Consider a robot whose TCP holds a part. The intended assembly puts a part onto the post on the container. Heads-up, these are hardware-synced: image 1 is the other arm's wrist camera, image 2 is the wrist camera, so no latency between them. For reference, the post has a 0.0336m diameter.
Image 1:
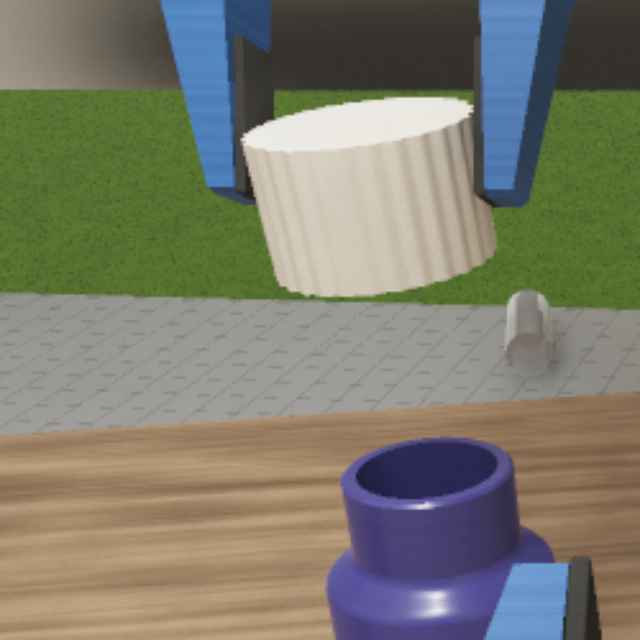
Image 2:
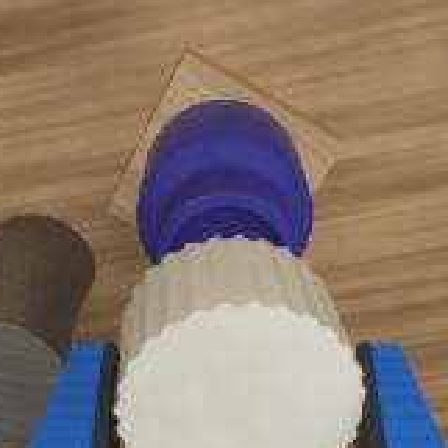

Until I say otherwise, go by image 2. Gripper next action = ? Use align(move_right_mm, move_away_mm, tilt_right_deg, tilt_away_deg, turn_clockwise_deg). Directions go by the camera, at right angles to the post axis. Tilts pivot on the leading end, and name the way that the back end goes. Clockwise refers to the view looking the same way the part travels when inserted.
align(0.2, 7.2, -3, 2, 0)
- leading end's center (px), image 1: [388, 260]
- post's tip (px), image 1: [427, 468]
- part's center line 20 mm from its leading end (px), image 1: [363, 144]
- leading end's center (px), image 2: [229, 334]
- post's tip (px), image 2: [226, 260]
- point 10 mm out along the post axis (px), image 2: [227, 280]
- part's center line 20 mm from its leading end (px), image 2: [239, 398]
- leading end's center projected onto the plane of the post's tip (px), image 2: [225, 232]
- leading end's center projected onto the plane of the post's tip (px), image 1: [420, 484]
